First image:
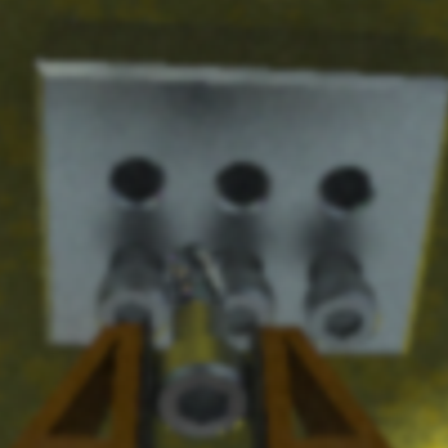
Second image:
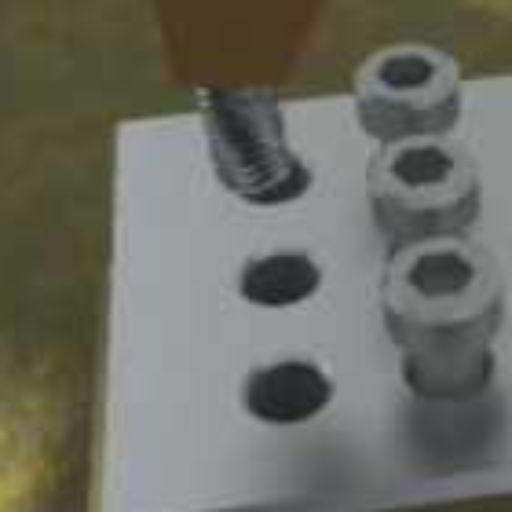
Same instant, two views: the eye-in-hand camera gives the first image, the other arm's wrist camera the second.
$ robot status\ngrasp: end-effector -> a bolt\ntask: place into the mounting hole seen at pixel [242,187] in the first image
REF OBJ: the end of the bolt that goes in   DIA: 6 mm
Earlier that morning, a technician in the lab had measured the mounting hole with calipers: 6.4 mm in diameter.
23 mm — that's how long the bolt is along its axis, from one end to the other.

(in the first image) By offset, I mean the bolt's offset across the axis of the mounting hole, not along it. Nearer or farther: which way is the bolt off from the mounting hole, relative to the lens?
Nearer
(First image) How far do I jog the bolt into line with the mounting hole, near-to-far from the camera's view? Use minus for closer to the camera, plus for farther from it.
+0.7 mm
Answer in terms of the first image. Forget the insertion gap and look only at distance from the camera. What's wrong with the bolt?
Too close to the camera.
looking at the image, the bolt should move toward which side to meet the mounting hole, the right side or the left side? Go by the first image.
the right side
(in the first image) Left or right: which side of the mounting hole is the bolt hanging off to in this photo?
left
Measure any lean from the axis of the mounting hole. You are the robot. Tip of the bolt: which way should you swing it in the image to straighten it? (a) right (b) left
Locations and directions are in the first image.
a
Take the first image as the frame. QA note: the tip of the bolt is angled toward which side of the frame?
Left
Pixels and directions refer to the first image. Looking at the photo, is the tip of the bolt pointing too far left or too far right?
It's pointing too far left.
